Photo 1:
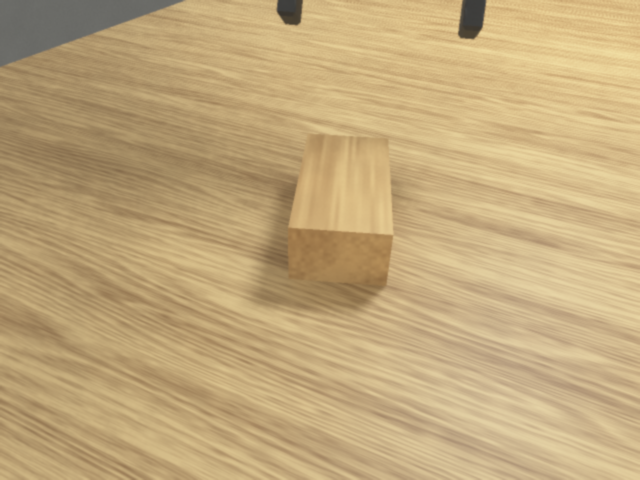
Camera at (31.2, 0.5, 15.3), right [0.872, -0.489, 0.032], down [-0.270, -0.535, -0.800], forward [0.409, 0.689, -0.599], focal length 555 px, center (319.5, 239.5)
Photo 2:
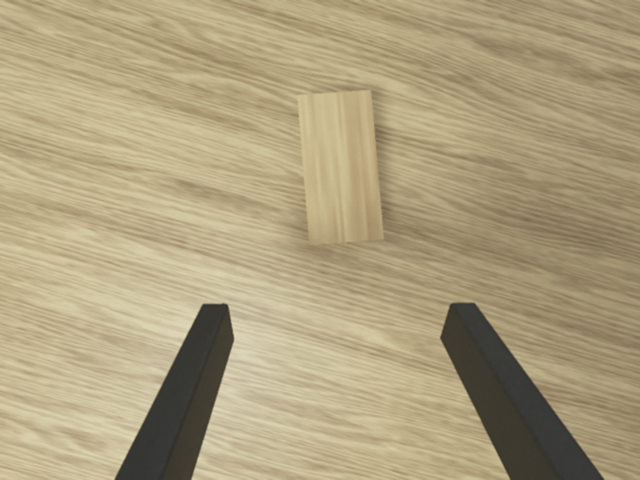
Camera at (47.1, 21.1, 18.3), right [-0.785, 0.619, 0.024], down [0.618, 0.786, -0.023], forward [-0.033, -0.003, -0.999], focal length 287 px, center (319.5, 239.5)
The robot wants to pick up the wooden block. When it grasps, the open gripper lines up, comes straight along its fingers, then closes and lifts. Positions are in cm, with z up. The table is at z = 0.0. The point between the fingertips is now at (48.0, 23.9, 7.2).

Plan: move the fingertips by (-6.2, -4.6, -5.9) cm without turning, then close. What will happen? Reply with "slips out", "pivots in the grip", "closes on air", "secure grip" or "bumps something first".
secure grip

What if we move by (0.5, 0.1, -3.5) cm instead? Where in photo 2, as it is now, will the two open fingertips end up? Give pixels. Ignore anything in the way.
(244, 309) and (405, 309)

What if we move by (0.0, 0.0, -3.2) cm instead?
(251, 303) and (413, 302)

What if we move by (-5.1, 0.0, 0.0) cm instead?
(337, 237) and (542, 237)

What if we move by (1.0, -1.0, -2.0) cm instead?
(213, 304) and (392, 303)
